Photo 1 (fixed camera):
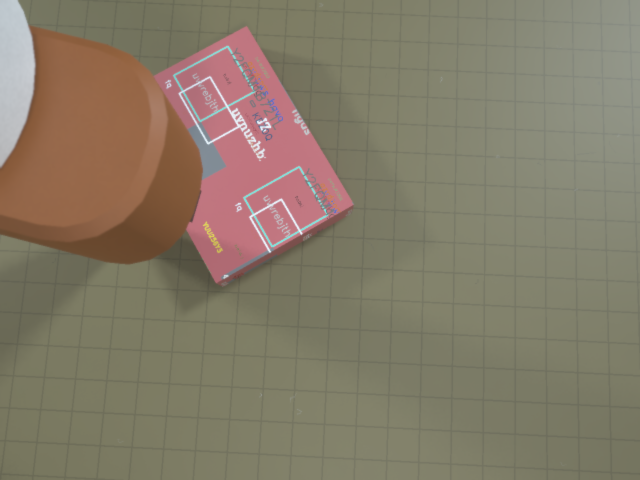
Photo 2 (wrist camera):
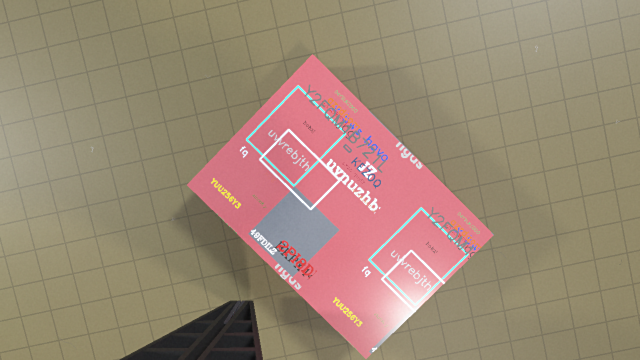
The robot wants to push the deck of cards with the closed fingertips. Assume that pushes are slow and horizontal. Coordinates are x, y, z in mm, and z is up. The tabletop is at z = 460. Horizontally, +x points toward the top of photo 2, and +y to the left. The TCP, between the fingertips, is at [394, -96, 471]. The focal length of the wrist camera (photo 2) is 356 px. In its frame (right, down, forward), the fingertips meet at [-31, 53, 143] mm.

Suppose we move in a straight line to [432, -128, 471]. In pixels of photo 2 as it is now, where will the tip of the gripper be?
[323, 219]

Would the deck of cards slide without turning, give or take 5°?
Yes.

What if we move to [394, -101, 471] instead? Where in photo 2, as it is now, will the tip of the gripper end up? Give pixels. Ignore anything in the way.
[255, 315]

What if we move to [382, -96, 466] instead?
[244, 337]

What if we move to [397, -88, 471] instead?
[224, 306]

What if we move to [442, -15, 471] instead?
[38, 195]

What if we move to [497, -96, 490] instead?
[224, 35]
